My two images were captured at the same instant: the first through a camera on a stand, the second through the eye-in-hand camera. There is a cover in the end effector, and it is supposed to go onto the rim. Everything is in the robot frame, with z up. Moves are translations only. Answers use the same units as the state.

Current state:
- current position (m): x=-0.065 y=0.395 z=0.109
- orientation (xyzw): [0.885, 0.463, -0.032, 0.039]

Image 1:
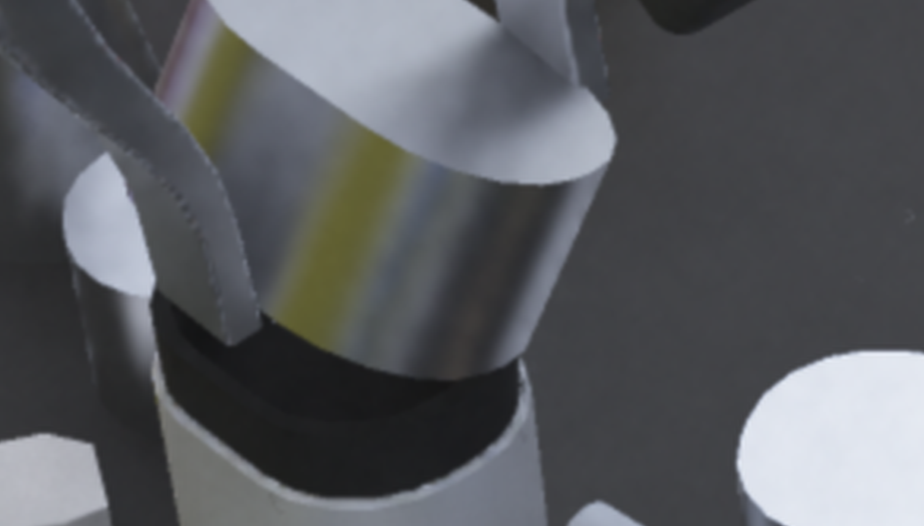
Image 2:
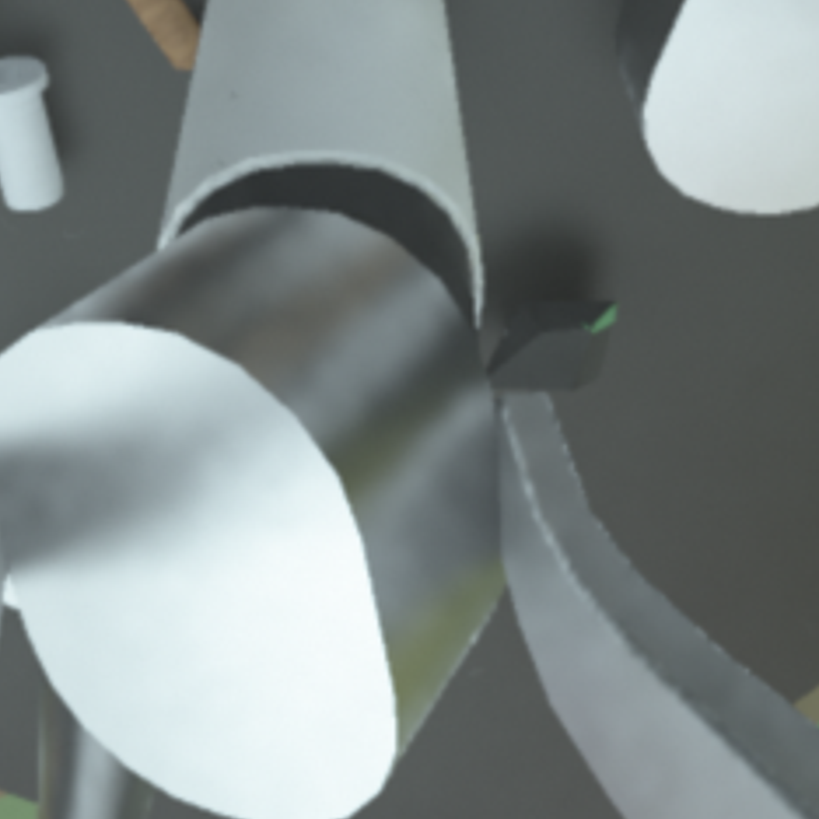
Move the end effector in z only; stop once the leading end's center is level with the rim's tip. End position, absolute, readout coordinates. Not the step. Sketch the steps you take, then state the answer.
Now at x=-0.065 y=0.395 z=0.109
Move by x=0.000 y=0.000 z=-0.011
x: -0.065 + 0.000 = -0.065
y: 0.395 + 0.000 = 0.395
z: 0.109 - 0.011 = 0.098
Answer: x=-0.065 y=0.395 z=0.098

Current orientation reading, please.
[0.885, 0.463, -0.032, 0.039]
